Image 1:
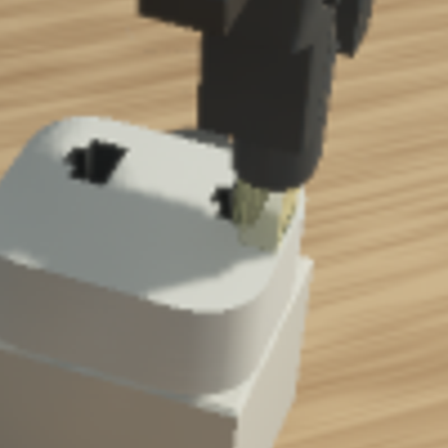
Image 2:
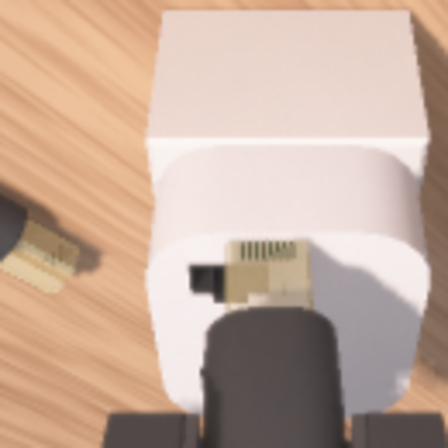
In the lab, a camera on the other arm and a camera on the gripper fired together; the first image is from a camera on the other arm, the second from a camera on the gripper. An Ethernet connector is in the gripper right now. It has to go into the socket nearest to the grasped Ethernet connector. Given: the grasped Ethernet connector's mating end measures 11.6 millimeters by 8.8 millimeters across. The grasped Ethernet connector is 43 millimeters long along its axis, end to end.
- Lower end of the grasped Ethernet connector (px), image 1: [267, 228]
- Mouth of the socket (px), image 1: [244, 201]
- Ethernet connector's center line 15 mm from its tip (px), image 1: [276, 159]
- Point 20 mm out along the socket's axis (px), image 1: [254, 106]
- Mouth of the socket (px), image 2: [229, 279]
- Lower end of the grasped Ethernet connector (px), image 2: [267, 254]
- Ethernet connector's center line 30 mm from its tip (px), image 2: [274, 432]
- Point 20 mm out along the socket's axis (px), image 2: [224, 390]
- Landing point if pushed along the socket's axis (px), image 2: [267, 252]
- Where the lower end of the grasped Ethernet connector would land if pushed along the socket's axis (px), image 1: [267, 230]

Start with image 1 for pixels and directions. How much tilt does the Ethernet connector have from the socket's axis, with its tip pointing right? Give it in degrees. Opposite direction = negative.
0

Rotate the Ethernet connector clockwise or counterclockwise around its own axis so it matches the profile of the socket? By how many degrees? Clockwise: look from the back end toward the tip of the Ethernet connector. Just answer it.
0°

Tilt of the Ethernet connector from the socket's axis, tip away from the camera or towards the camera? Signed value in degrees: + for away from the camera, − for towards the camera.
2

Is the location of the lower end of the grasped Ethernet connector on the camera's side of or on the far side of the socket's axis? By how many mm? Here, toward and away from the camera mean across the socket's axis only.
Camera's side, 7.1 mm

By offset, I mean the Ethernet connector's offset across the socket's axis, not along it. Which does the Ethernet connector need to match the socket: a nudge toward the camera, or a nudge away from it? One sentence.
It needs a nudge away from the camera.

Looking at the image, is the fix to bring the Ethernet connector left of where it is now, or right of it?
The fix is to bring it left.

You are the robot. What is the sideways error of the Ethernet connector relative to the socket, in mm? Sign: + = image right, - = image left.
+4.4 mm
